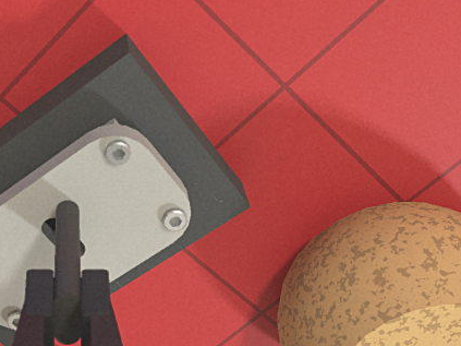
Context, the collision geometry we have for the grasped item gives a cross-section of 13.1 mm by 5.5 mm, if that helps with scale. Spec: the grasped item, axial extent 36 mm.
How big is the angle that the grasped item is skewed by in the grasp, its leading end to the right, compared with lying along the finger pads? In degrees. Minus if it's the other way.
0

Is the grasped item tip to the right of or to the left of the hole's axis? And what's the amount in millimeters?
Right, 0.9 mm

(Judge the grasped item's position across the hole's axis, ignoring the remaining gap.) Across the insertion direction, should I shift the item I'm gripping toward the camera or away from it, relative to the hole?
I should shift it away from the camera.

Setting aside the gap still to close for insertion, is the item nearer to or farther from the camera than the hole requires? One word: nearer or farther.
nearer

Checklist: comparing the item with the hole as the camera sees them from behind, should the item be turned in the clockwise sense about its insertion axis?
No

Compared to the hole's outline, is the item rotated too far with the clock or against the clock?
with

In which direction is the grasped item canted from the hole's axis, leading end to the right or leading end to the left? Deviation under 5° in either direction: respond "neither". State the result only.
neither
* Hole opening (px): (63, 238)
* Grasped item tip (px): (67, 224)
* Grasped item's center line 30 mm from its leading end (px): (67, 300)
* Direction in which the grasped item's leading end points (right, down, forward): [0.00, -0.56, 0.83]
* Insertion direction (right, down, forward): [0.00, -0.56, 0.83]
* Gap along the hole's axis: 0.1 mm
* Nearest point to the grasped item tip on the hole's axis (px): (63, 239)
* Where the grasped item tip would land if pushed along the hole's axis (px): (67, 223)
